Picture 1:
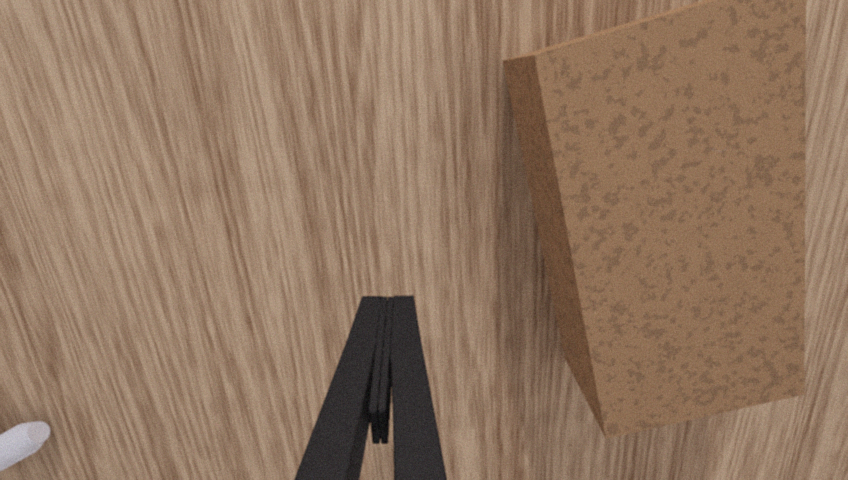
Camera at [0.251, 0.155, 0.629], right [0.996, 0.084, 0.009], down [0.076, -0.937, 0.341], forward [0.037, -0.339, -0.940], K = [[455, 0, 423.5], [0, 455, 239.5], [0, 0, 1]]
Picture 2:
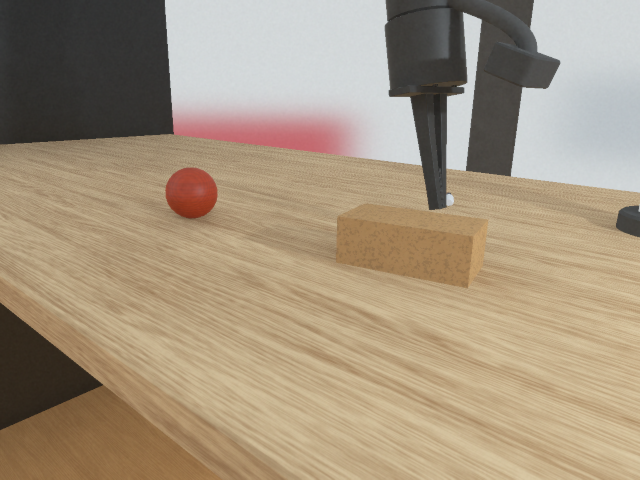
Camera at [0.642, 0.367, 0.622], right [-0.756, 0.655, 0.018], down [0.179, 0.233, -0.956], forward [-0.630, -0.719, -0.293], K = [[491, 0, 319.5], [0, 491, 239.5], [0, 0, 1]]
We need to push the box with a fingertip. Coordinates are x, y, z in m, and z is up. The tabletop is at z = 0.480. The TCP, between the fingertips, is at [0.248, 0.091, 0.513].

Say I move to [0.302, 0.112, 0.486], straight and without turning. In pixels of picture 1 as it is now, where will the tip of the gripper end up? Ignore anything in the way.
[560, 226]

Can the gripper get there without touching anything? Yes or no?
No
